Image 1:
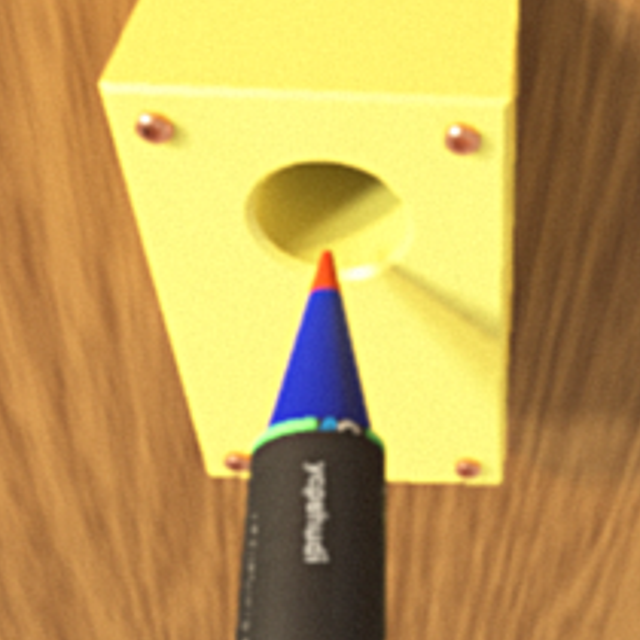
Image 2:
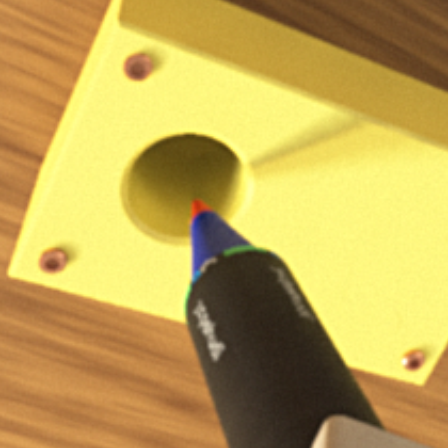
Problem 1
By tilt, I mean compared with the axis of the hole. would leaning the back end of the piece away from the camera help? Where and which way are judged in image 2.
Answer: yes
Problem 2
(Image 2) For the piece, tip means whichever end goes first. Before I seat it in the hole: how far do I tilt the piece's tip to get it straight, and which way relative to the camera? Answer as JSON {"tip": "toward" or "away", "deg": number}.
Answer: {"tip": "toward", "deg": 2}
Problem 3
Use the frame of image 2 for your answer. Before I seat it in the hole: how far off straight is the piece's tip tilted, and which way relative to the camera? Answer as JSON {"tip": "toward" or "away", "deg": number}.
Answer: {"tip": "away", "deg": 2}
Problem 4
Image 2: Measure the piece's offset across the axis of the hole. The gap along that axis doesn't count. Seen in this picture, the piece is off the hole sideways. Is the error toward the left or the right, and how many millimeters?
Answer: Toward the right, 1 mm
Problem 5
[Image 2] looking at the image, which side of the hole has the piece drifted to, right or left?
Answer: right
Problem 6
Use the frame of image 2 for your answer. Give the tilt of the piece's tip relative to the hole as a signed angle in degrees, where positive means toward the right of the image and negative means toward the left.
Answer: -10°
